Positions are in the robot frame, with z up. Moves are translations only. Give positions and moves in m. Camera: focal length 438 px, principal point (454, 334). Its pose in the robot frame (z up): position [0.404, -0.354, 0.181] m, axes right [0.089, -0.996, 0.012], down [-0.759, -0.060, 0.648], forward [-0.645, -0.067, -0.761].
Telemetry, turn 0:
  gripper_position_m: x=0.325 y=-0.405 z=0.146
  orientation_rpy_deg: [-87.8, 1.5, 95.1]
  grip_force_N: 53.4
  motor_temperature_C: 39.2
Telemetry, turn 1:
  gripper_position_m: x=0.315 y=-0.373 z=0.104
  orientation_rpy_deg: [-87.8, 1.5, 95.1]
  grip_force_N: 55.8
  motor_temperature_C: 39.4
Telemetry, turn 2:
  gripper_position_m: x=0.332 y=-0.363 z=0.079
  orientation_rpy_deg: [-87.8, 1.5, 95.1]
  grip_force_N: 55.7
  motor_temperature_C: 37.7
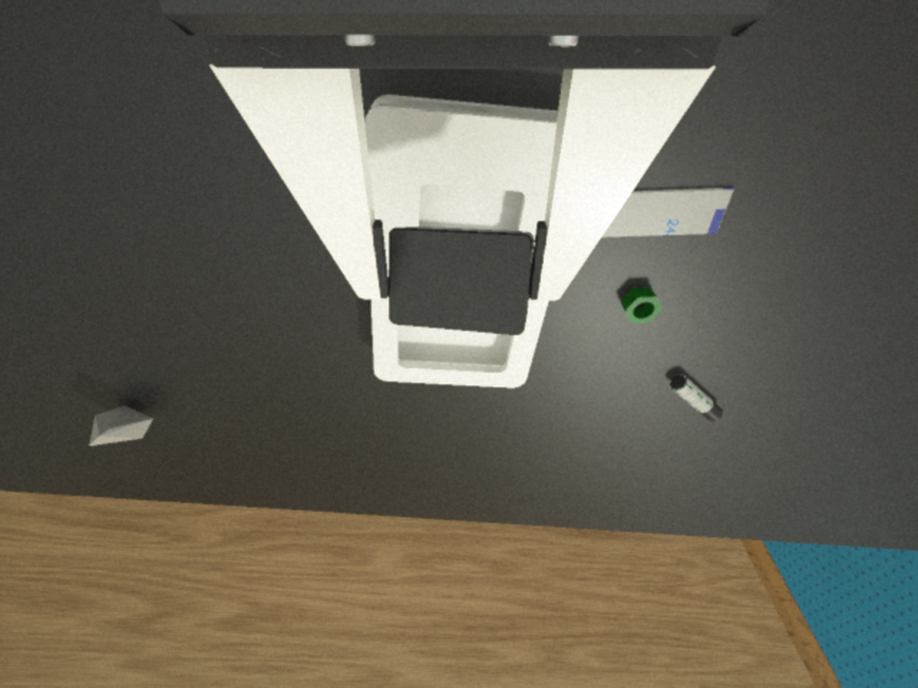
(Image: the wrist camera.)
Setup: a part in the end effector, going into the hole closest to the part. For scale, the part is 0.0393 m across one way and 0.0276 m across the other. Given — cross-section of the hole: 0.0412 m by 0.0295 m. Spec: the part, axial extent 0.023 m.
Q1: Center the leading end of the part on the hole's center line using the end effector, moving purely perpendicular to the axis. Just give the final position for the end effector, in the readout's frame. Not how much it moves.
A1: x=0.328 y=-0.365 z=0.079
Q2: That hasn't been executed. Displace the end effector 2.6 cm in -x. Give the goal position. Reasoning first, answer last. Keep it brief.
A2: Now at x=0.332 y=-0.363 z=0.079
Move by x=-0.026 y=0.000 z=0.000
x: 0.332 - 0.026 = 0.306
y: -0.363 + 0.000 = -0.363
z: 0.079 + 0.000 = 0.079
Answer: x=0.306 y=-0.363 z=0.079
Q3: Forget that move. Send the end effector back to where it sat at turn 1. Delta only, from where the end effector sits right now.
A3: x=-0.017 y=-0.010 z=0.025
